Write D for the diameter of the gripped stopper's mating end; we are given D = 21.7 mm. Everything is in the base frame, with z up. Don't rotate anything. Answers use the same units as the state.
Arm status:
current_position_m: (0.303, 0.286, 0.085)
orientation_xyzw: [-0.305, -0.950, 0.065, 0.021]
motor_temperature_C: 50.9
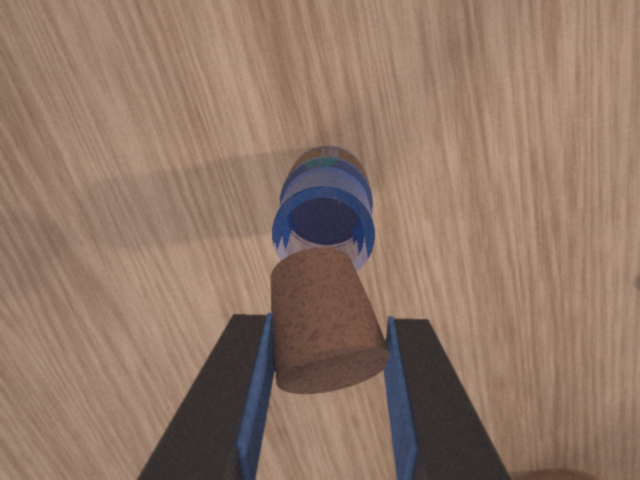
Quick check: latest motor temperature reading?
50.9 C
